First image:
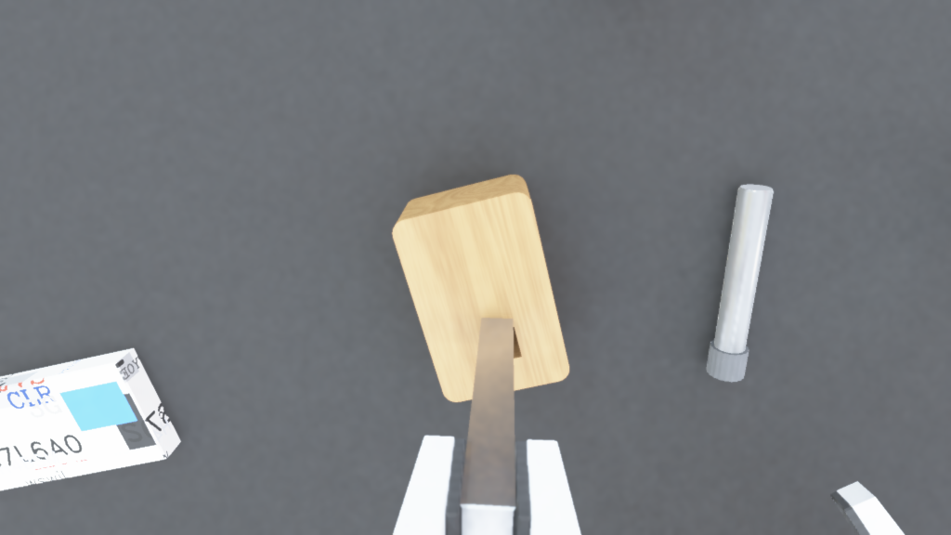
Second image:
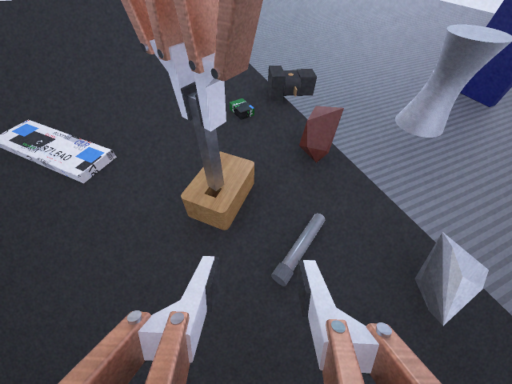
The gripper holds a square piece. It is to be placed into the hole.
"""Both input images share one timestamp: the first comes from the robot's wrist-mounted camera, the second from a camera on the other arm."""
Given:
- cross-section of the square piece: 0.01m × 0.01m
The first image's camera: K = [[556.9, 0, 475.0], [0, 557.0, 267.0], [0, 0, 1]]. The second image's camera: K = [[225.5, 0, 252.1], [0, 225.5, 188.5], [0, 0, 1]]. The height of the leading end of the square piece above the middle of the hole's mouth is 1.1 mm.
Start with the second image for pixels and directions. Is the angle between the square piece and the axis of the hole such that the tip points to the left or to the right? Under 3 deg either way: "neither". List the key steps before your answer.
Tip at (216, 185)
50 mm back along its center line: (207, 137)
If it were straight, that would be at (208, 138)
The difference has a component of 0.7 px to the left
At about 1.45 px/mm, that's 0.7 / 1.45 = 0.5 mm
Its rear end leans asin(0.5 / 50) = 1° that way, so its tip points to the right
Answer: neither
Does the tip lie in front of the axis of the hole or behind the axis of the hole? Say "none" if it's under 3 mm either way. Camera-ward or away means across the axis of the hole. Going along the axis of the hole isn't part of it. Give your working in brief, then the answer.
The second image: tip at (216, 185), hole at (213, 191)
The first image: tip at (496, 331), hole at (501, 345)
Let g be the gap along the axis, d the offset away from the second image's camera, and s the offset to the right in the second image
s ≈ 3.3 mm
In the second image it looks 4.1 mm out along the axis: 0.65 g + 0.76 d - 0.01 s = 4.1
In the first image it looks -4.4 mm out along the axis: 0.48 g - 0.58 d - 0.66 s = -4.4
Solving: g = 1.0 mm, d = 4.6 mm
Answer: behind
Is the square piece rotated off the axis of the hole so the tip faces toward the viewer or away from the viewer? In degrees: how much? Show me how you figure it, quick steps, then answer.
If it were straight, the square piece would be seen about 42° from end-on
It's seen about 44° from end-on
Its rear end leans 44 - 42 = 2° away from the viewer, so its tip points toward the viewer
Answer: toward, 2 deg
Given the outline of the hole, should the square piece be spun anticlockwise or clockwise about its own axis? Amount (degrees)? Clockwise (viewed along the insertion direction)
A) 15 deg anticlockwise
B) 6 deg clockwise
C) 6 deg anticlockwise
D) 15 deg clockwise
A
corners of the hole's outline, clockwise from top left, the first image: (480, 334), (514, 326), (522, 356), (488, 363)
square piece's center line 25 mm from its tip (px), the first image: (494, 372)
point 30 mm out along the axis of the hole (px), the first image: (503, 398)
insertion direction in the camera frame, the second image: [-0.01, 0.64, 0.77]
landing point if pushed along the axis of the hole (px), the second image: (216, 186)
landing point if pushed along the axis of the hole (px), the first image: (496, 330)
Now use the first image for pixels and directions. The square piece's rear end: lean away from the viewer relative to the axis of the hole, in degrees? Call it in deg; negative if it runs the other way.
-1
